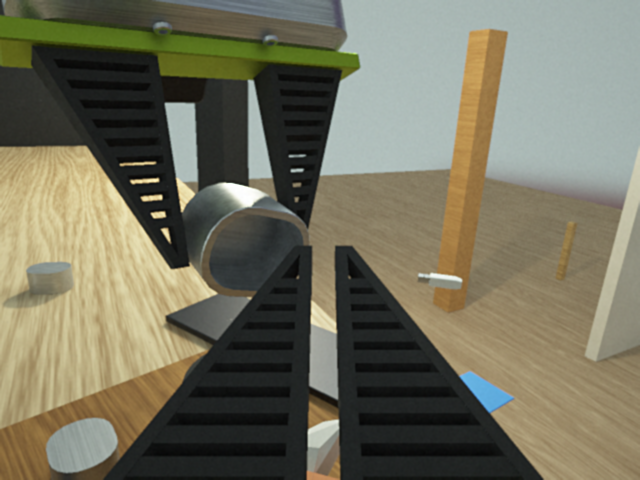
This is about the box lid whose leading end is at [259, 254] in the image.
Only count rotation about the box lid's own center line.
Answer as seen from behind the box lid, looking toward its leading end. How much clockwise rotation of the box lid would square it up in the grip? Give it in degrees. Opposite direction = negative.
17

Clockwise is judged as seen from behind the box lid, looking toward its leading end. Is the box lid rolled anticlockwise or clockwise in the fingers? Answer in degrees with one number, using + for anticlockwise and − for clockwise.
17
